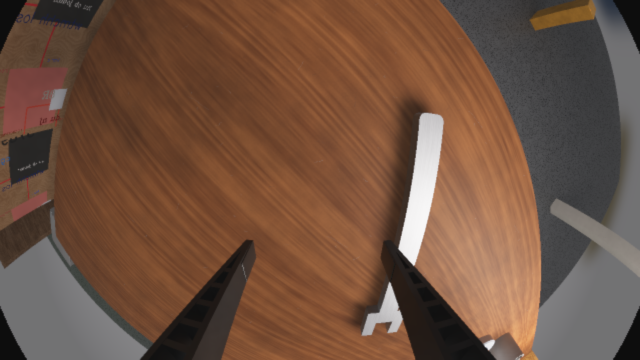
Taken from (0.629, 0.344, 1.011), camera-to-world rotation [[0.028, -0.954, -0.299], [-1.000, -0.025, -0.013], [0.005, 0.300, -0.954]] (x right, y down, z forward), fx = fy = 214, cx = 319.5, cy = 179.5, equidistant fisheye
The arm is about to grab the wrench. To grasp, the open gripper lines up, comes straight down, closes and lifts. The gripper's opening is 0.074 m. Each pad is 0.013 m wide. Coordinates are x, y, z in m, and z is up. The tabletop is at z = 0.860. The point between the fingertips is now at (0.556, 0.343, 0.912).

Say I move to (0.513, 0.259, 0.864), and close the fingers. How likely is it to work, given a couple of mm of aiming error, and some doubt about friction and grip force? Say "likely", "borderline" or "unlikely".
likely

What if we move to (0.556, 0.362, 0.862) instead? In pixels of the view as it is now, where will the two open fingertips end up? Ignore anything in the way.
(247, 211) and (341, 212)

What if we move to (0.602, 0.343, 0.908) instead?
(248, 171) and (392, 171)

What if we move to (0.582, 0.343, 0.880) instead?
(263, 188) and (374, 188)

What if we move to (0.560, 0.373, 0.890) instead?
(221, 221) and (328, 225)

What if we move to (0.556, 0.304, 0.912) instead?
(320, 252) and (437, 245)

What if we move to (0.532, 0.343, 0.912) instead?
(259, 278) and (375, 278)

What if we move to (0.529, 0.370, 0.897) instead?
(229, 263) and (331, 268)
